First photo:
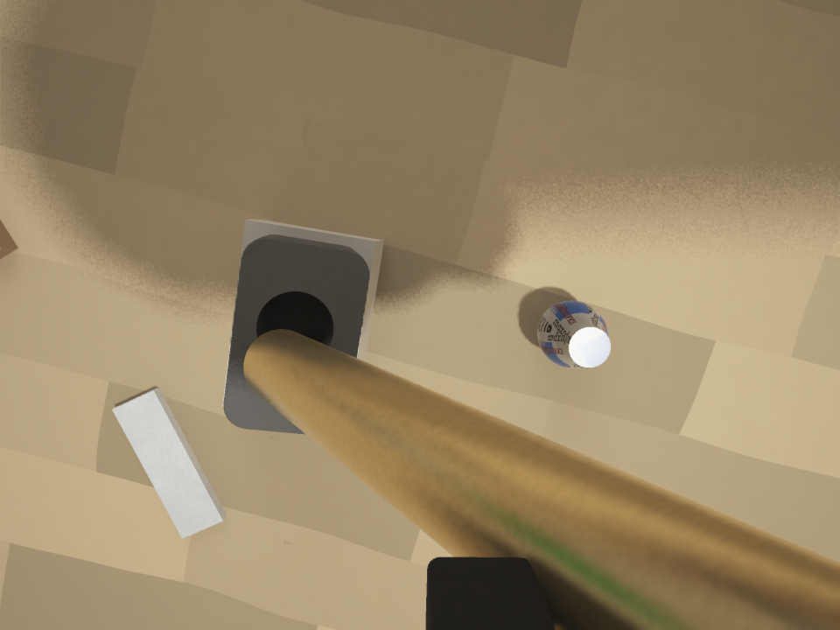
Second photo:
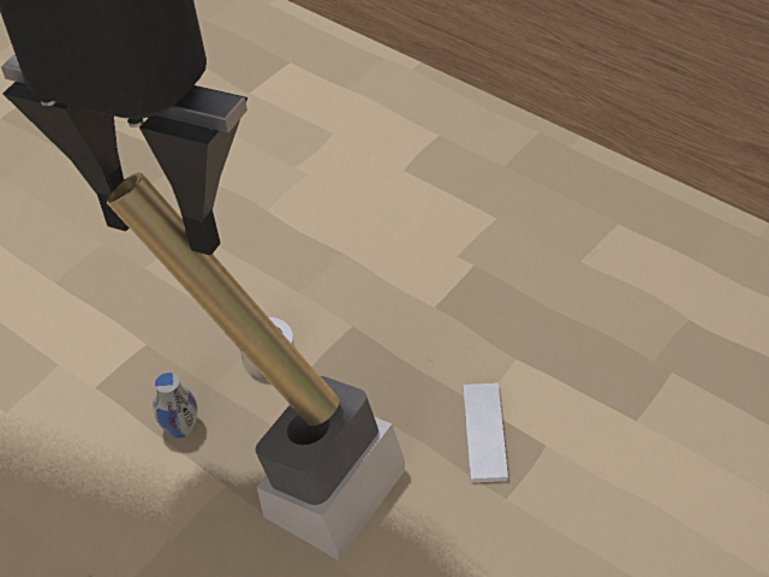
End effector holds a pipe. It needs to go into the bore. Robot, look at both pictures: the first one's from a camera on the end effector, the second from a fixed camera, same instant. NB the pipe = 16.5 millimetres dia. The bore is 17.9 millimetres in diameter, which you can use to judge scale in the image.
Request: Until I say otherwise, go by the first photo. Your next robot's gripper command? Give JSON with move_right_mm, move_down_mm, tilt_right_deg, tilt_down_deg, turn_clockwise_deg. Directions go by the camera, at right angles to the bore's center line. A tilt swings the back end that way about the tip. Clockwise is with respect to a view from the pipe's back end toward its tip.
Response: {"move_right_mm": 3.8, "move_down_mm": -7.6, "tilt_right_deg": -22, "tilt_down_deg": 2, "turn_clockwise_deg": 0}
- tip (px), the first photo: (279, 364)
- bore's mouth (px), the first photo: (295, 328)
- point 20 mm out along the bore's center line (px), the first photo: (292, 348)
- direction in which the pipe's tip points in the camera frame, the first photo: [-0.53, -0.12, 0.84]
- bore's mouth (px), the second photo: (308, 427)
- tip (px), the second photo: (322, 409)
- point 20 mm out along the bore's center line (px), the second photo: (294, 394)
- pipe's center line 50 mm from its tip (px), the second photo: (247, 325)
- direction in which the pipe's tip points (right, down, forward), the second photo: [0.55, 0.69, 0.46]
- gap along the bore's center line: 3 mm
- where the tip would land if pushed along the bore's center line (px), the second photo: (324, 415)
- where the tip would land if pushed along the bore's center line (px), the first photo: (280, 360)
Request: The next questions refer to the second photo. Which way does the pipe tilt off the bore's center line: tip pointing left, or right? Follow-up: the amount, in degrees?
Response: right, 17°
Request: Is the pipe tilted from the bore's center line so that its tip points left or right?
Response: right
